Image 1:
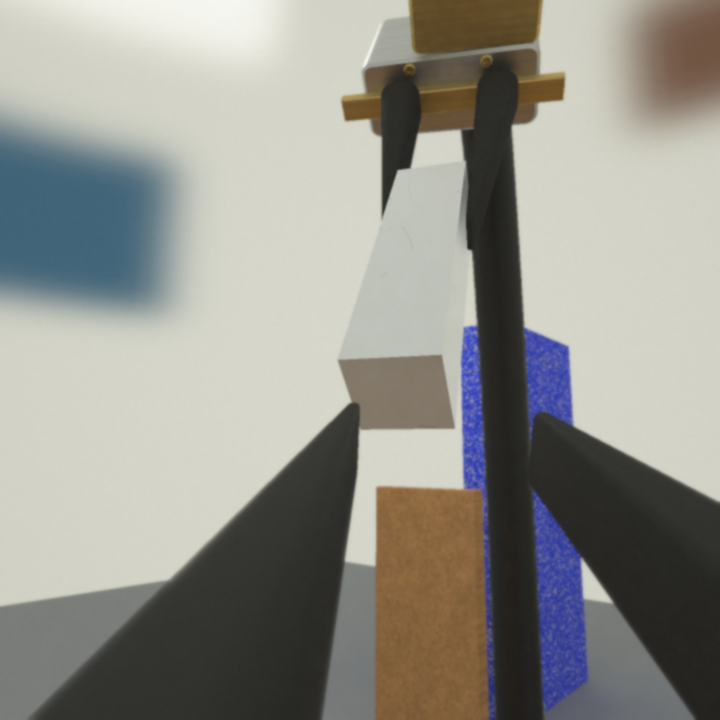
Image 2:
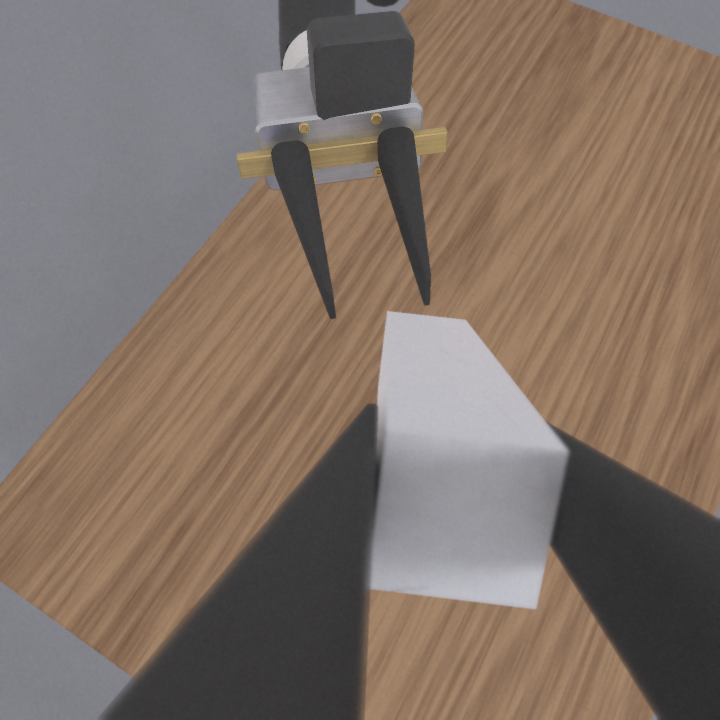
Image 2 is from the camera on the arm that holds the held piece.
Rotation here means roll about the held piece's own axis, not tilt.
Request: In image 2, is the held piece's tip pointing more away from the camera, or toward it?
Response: away
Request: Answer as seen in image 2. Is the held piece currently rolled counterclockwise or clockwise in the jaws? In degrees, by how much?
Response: clockwise, 4°
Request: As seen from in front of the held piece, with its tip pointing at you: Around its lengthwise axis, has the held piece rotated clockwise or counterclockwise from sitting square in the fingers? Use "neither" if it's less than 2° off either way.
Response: counterclockwise
